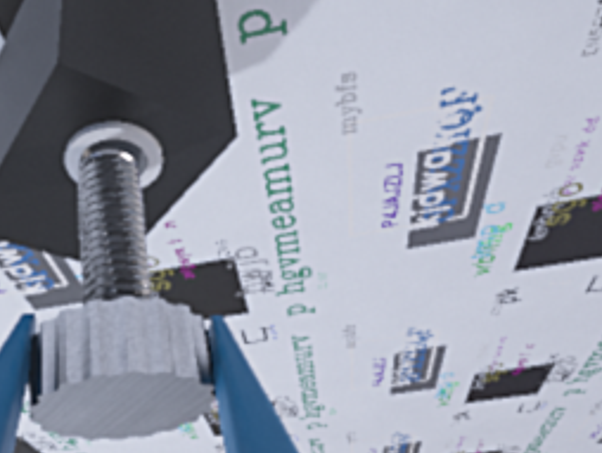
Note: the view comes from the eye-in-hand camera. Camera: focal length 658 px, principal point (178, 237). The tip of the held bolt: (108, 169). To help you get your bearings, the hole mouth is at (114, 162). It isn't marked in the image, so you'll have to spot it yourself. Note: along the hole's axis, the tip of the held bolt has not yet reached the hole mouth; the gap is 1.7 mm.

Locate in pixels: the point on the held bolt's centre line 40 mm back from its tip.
(121, 360)
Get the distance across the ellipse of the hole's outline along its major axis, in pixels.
68 px
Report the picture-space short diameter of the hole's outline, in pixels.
46 px
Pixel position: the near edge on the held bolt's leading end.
(108, 148)
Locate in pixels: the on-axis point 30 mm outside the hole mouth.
(114, 295)
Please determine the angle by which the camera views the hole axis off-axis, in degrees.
48°
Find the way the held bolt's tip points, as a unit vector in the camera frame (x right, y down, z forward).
[-0.11, -0.82, 0.56]
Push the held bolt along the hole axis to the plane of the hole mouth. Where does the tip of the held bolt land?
(108, 162)
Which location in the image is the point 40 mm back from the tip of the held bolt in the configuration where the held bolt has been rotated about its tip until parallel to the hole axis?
(107, 358)
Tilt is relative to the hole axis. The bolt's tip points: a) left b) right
a
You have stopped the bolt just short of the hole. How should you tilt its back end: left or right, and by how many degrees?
Left, 3°
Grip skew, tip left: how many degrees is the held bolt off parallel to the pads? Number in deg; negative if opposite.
5
